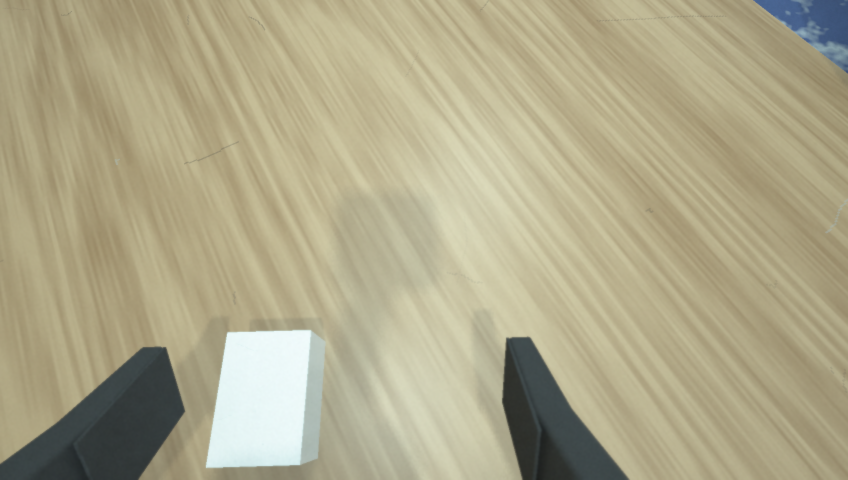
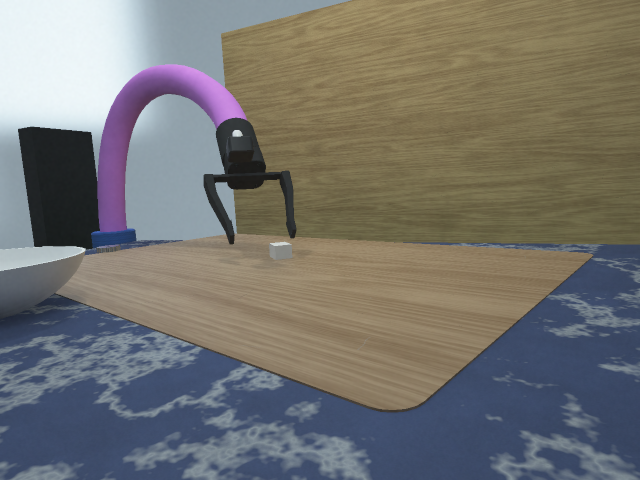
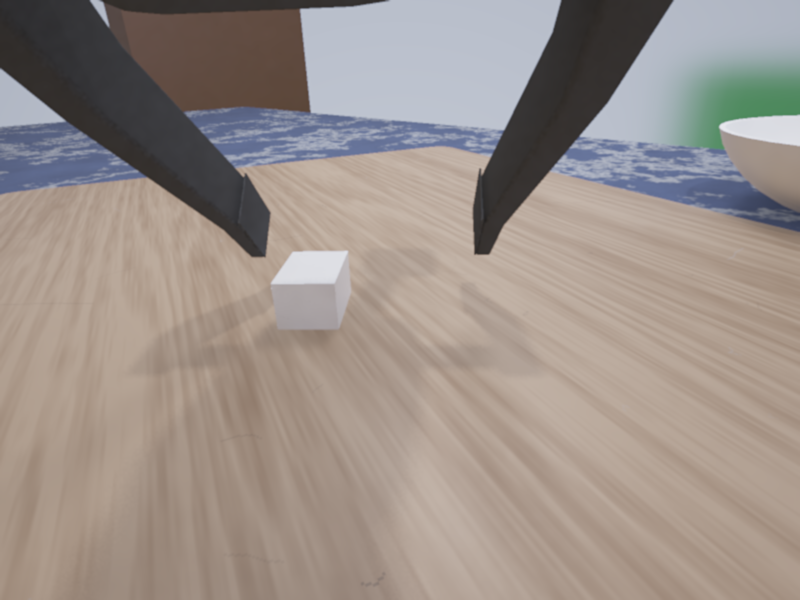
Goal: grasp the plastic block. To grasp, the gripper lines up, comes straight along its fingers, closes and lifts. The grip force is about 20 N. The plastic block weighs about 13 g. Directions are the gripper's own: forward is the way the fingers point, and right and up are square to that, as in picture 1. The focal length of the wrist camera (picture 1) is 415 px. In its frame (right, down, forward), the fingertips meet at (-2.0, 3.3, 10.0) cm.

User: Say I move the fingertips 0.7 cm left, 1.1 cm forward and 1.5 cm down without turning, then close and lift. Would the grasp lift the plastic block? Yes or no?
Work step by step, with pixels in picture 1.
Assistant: Open fingertips: (185, 397) and (468, 389)
Their height above the table: 1.3 cm
Way in: clear.
The fingers overlap it by 1.6 cm from their tips.
Width at the pads: 2.2 cm
Once gripped, the pads press on it head-on.
Weight: about 13 g
Center of mass: (273, 396)
The pads can hold that.
Answer: Yes

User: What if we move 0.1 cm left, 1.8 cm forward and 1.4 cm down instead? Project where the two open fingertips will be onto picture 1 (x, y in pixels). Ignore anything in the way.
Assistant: (217, 376) and (486, 369)

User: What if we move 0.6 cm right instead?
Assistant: (203, 379) and (530, 370)

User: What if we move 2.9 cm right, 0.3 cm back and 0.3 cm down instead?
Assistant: (295, 395) and (626, 385)

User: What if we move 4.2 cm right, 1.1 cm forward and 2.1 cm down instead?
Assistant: (364, 406) and (639, 398)

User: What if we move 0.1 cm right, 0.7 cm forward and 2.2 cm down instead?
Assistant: (214, 426) and (499, 418)

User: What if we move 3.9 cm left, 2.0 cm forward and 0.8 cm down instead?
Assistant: (84, 359) and (355, 351)
